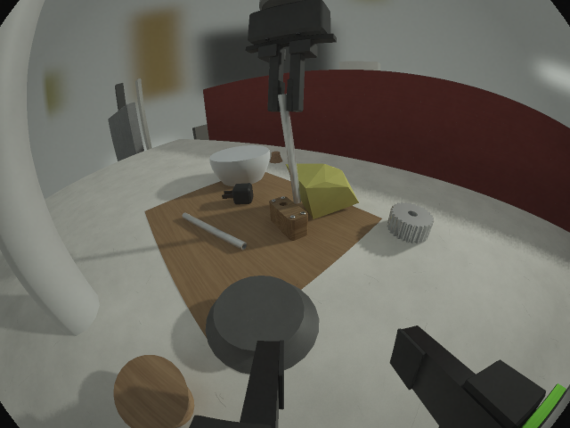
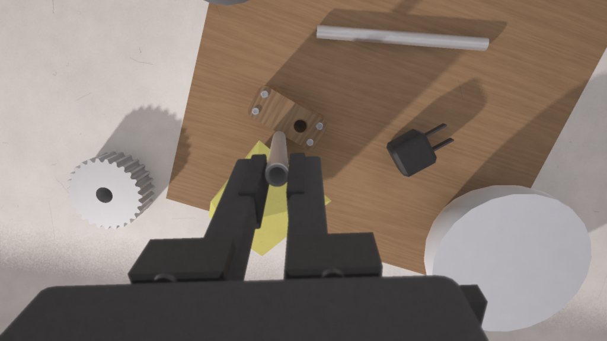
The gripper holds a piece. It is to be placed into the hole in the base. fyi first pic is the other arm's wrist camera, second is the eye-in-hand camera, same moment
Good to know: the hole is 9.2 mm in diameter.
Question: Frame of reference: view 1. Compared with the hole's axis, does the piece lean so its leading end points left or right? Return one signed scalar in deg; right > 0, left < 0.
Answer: 5.7
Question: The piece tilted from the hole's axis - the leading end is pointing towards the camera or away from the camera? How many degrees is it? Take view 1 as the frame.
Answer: 1.5° away
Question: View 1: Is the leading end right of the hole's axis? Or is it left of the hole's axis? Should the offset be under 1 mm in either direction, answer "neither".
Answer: Right
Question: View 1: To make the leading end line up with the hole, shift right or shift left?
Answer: Left
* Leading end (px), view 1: (297,201)
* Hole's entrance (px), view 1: (283,203)
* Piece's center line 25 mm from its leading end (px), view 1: (294,182)
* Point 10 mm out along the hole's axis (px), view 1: (283,196)
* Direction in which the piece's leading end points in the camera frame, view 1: [0.14, 0.83, 0.54]
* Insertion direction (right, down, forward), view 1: [0.04, 0.85, 0.52]
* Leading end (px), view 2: (279,137)
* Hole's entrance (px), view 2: (300,126)
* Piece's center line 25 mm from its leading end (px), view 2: (279,141)
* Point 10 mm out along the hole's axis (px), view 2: (299,128)
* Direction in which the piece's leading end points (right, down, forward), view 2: [-0.06, -0.22, 0.97]
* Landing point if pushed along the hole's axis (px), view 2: (279,136)
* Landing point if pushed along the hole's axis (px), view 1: (297,203)
